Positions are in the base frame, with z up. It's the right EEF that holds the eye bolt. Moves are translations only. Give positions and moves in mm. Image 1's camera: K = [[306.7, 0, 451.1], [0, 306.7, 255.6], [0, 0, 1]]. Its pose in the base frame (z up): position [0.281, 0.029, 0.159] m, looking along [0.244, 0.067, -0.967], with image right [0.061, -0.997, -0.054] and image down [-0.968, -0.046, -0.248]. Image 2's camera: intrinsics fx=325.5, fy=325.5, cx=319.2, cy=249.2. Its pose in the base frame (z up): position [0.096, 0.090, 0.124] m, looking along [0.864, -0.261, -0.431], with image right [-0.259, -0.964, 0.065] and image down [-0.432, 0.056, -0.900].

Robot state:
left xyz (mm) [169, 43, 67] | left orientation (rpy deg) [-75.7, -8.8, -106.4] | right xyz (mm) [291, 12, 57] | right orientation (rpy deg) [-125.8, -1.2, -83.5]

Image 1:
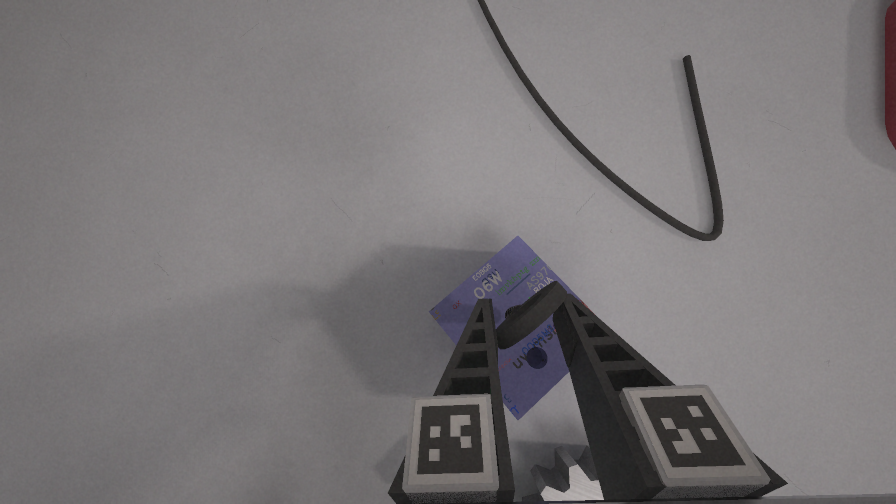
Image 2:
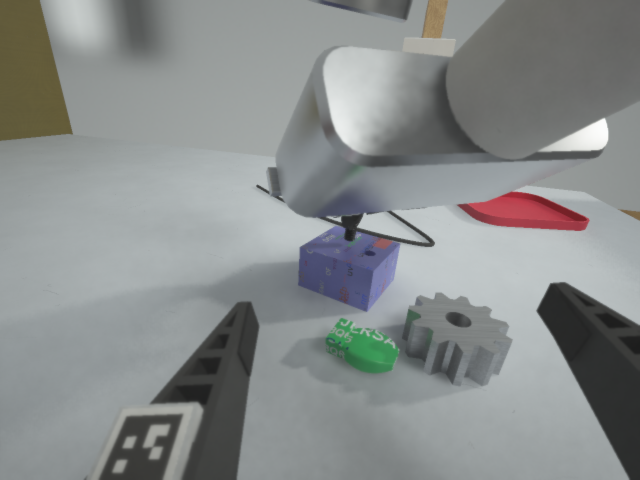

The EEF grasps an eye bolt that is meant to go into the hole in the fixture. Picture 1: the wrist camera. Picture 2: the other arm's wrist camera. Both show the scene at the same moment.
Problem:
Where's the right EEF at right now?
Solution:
[291, 12, 57]

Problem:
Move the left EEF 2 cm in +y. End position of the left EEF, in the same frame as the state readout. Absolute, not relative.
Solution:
[169, 63, 67]

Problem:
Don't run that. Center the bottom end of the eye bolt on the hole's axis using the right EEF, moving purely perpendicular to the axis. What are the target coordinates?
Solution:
[276, 3, 57]
